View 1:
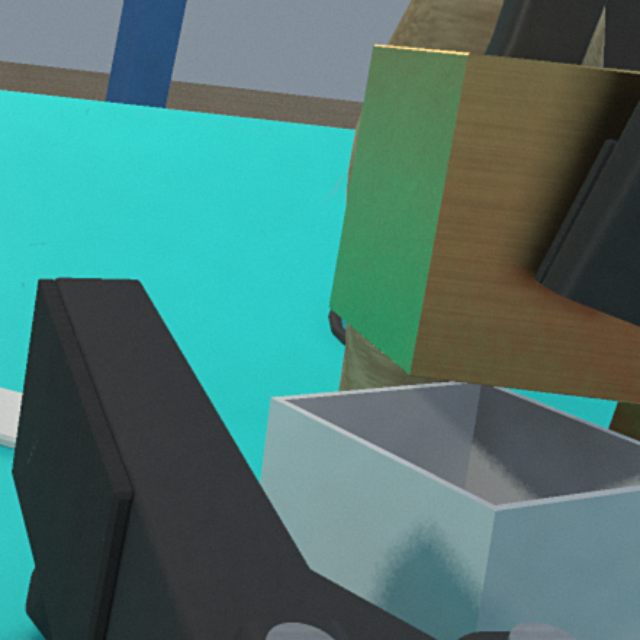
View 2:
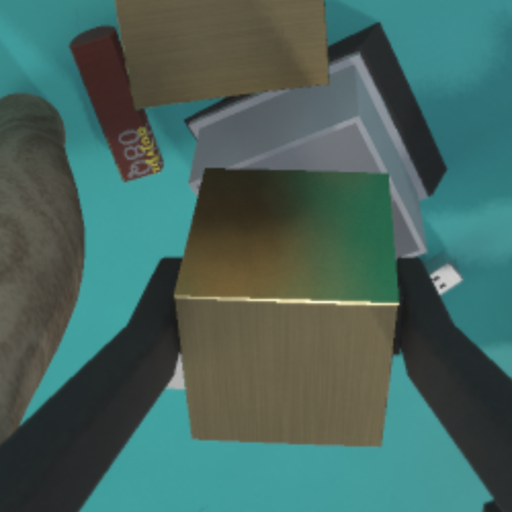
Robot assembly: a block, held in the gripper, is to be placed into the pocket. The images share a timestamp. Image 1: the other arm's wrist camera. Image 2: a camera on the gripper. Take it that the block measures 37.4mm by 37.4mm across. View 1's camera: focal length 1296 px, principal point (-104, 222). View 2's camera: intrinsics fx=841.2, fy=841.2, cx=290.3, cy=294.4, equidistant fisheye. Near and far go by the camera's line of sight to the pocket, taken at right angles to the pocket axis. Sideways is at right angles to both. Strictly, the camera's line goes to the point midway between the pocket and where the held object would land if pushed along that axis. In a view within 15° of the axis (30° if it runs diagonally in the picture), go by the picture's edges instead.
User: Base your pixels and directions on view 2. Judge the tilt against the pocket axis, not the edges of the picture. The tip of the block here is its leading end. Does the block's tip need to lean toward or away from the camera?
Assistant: It needs to lean toward the camera.

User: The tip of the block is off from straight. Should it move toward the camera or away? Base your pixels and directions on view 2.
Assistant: toward

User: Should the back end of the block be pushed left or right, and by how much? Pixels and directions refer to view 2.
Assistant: Right, 2°

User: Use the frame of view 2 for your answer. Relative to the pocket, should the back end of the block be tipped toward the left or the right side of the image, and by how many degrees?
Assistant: Toward the right side, 2 degrees

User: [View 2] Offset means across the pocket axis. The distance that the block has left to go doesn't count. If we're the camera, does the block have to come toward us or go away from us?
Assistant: away from us

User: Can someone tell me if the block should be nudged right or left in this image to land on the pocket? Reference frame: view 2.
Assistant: It should be nudged right.

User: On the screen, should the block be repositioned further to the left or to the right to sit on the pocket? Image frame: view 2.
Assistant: It should be repositioned further to the right.

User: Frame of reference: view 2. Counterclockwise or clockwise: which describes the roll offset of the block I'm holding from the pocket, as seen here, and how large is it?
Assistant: Clockwise, 26°.
